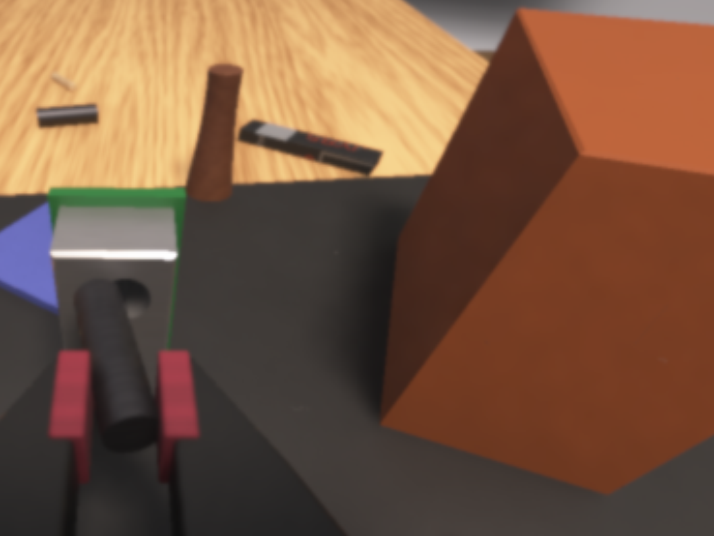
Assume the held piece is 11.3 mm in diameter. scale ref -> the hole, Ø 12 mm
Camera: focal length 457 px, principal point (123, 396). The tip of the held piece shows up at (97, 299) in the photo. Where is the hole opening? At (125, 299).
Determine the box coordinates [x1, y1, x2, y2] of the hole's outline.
[100, 278, 150, 318]
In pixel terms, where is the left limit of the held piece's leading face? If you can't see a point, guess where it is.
(73, 300)
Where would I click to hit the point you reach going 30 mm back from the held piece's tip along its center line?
(123, 397)
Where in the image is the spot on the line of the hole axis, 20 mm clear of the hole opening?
(123, 360)
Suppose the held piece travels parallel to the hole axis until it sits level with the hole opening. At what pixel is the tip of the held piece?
(98, 291)
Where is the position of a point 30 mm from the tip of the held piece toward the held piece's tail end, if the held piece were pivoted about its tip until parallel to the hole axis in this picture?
(87, 400)
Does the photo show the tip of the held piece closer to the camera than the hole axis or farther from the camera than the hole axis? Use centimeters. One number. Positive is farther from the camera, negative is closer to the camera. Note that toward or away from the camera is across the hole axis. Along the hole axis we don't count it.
-0.2
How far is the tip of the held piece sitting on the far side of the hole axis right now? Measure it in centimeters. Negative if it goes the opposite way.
-0.2
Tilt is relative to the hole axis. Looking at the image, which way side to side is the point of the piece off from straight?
Left
